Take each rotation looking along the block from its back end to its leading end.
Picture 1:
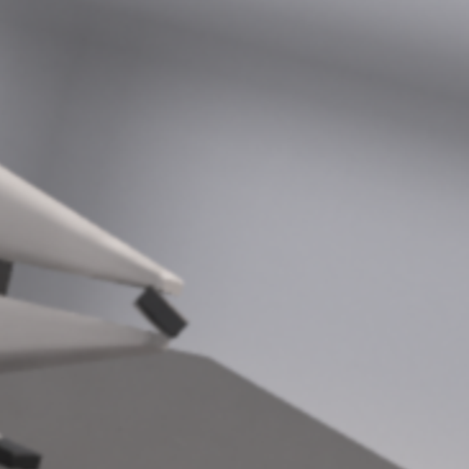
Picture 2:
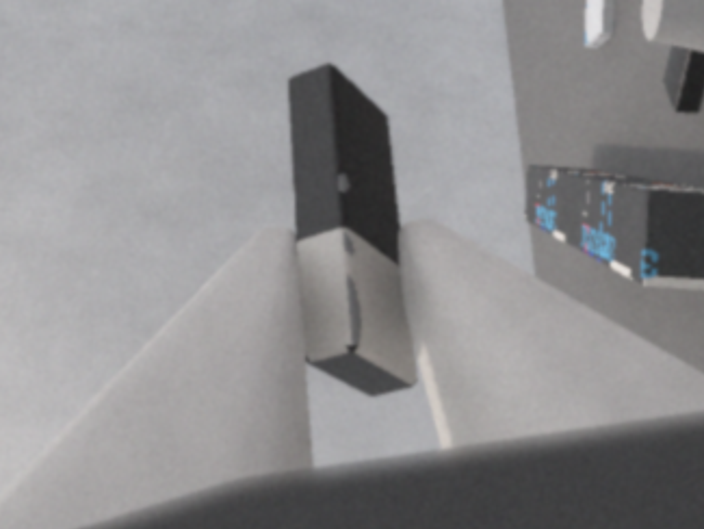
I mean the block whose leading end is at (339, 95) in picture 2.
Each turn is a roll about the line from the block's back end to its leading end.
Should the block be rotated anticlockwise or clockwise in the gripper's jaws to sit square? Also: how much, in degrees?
30° clockwise
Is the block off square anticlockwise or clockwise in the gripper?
Anticlockwise
